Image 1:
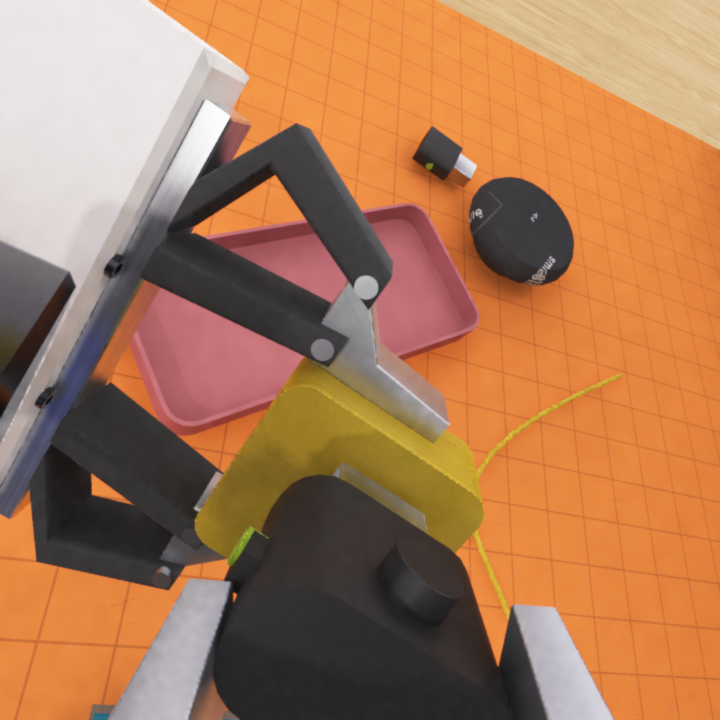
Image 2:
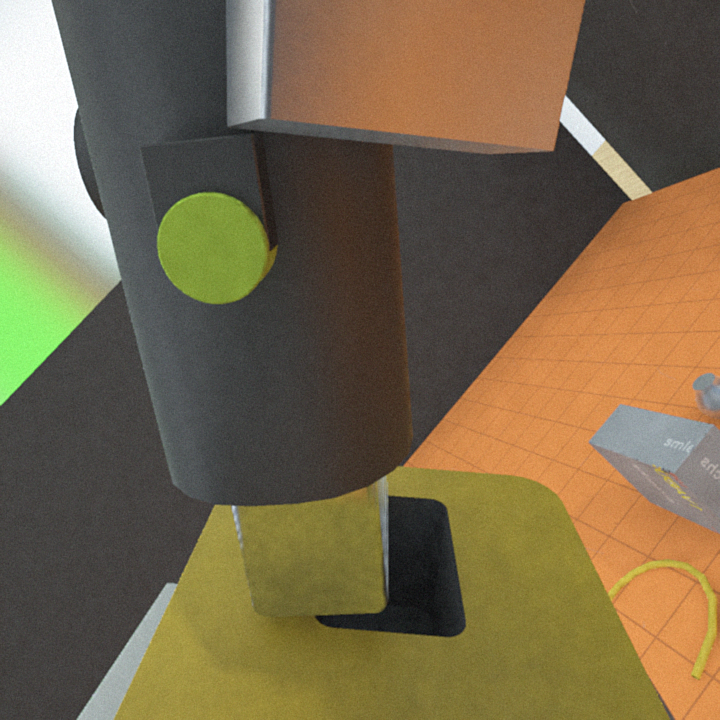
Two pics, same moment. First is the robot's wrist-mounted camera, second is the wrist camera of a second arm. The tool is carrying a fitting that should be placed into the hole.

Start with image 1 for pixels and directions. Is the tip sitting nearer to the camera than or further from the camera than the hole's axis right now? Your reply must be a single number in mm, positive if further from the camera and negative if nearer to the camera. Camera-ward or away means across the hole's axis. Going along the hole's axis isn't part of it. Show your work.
Image 1: tip at (366, 510), hole at (359, 532)
Image 2: tip at (330, 545), hole at (389, 552)
Let g be the gap along the axis, d the offset away from image 1's camera, and s the offset to the right in image 1
s ≈ 0.9 mm
In image 1 it looks -4.2 mm out along the axis: 0.58 g + 0.81 d - 0.01 s = -4.2
In image 2 it looks -6.2 mm across the axis (right is positive): 0.85 d - 0.52 s = -6.2
Solving: g = 2.2 mm, d = -6.7 mm
Answer: -6.7
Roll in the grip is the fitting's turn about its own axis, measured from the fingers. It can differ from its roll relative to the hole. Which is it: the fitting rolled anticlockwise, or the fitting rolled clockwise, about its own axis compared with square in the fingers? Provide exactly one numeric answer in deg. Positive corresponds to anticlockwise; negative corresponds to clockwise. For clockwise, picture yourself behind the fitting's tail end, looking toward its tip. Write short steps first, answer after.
Across its tip, its midline runs from (327, 485) to (405, 536)
Square in the fingers, that would run from (319, 507) to (414, 514)
So it's rolled about 30° clockwise
Answer: -30
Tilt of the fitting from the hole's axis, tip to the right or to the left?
left
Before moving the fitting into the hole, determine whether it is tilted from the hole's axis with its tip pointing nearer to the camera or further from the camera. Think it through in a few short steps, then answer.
If it were straight, the fitting would be seen about 33° from end-on
It's seen about 25° from end-on
Its tail end leans 33 - 25 = 8° nearer to the camera, so its tip points further from the camera
Answer: further
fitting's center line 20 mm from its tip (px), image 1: (367, 565)
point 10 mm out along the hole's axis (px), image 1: (354, 564)
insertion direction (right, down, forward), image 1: [0.09, -0.31, 0.95]
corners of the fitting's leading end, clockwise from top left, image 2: (289, 496), (385, 491), (386, 612), (256, 617)
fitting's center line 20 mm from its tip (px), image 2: (305, 370)
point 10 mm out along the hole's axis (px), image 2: (396, 474)
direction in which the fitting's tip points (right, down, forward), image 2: [0.09, 0.93, 0.36]
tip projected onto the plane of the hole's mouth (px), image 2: (329, 562)
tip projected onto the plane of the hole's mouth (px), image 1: (367, 504)
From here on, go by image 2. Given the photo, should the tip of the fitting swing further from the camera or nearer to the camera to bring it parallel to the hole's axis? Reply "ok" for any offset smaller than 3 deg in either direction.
ok
